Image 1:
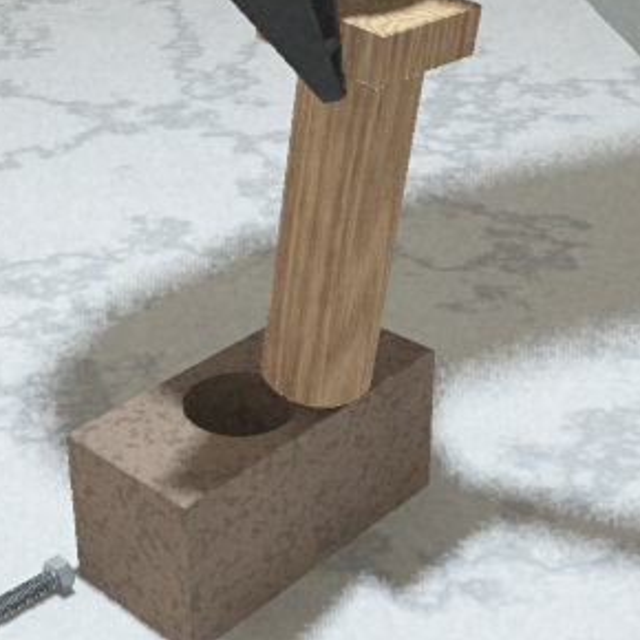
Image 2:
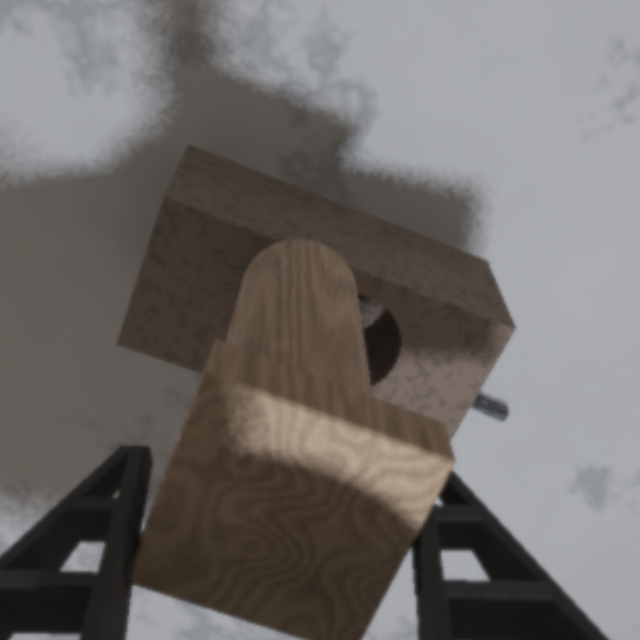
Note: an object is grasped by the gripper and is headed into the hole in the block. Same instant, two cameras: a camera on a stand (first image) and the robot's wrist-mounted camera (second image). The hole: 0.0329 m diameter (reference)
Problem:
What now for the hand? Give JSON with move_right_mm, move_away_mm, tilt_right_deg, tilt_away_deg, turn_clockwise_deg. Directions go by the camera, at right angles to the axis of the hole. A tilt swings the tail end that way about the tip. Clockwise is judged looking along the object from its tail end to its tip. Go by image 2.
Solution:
{"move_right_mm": 12.3, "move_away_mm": 18.1, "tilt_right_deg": 0, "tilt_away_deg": 7, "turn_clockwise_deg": 0}
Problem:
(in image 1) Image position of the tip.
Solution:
(315, 378)
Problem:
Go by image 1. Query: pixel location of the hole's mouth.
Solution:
(240, 403)
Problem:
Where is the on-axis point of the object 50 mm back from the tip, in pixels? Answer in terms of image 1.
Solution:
(338, 224)
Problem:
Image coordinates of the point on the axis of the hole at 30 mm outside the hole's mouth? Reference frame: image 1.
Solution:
(237, 310)
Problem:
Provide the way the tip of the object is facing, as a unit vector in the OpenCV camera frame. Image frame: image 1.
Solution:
[-0.08, 0.87, 0.48]
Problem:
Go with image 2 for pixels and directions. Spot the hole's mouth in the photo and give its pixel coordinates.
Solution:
(343, 344)
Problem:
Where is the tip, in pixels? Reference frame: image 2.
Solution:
(298, 294)
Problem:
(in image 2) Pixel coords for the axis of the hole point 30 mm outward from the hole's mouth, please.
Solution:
(346, 400)
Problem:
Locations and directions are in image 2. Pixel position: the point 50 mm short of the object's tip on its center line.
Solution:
(294, 364)
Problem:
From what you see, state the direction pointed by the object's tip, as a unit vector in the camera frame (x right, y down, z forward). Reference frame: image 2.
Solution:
[0.00, -0.39, 0.92]
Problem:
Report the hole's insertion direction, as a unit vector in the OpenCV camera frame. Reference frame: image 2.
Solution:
[0.01, -0.50, 0.86]
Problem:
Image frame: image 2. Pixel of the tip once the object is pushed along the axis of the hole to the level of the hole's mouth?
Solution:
(299, 286)
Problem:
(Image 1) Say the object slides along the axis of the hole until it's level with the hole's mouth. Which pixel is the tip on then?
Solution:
(315, 393)
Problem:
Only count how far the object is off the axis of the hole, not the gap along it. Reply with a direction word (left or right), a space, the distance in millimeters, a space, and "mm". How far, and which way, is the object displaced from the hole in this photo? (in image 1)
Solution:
right 21.3 mm
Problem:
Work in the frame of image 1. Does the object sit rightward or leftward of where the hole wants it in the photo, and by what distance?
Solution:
Rightward, 21.3 mm
